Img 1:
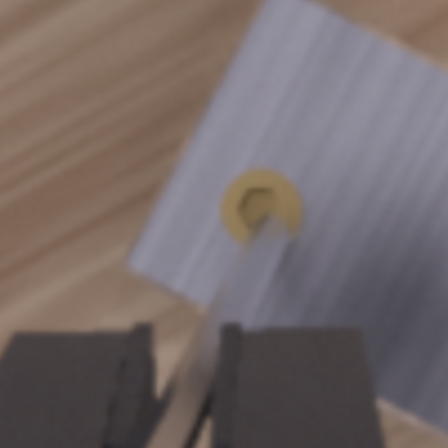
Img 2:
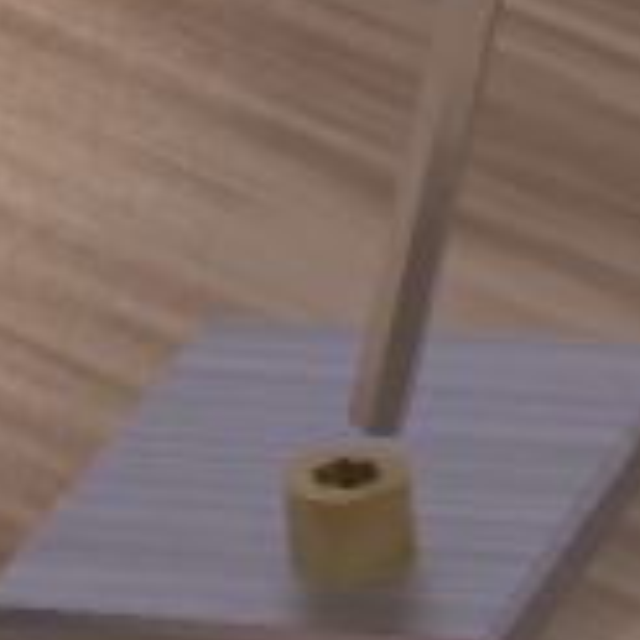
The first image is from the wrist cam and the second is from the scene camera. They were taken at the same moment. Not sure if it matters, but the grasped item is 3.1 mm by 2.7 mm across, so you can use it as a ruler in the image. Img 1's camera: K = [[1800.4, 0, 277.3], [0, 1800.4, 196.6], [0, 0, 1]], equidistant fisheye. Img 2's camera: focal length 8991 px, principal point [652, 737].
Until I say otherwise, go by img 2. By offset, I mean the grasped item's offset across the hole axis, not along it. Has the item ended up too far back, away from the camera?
Yes

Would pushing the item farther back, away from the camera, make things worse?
Yes

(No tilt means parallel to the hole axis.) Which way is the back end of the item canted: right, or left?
It's canted right.

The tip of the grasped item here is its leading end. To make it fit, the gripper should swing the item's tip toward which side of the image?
Right

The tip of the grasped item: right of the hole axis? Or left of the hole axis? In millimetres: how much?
right, 1.7 mm

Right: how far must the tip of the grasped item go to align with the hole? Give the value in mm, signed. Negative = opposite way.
-1.7
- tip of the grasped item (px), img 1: [271, 230]
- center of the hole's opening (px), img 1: [260, 209]
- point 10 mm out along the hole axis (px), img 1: [250, 201]
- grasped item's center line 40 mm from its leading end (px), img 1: [195, 384]
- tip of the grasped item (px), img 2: [375, 427]
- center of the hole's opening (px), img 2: [346, 473]
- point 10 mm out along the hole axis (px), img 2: [331, 292]
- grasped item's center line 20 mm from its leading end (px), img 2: [456, 68]
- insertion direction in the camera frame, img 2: [0.06, 0.89, 0.45]
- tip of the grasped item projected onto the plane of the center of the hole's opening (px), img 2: [378, 460]
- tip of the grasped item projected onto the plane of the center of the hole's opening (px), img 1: [272, 231]
